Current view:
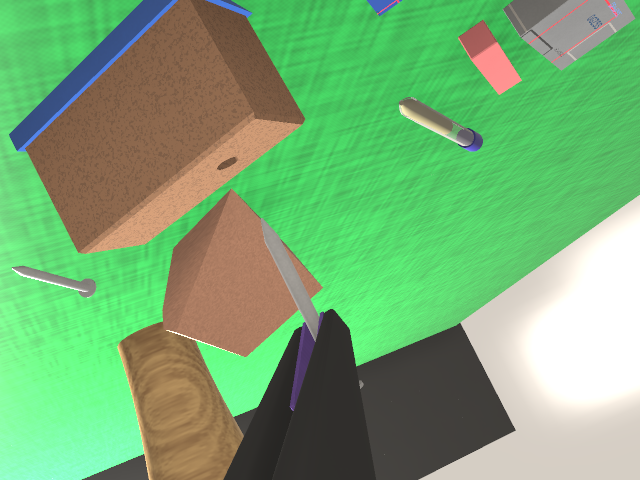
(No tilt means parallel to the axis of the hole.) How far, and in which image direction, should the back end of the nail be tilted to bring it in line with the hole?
2° to the right
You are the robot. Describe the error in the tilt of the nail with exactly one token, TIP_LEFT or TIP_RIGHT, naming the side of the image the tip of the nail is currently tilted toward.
TIP_RIGHT
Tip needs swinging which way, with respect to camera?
Away from the camera.
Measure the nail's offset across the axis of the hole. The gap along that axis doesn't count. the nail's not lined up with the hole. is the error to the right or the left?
to the right
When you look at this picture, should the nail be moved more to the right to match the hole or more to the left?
left
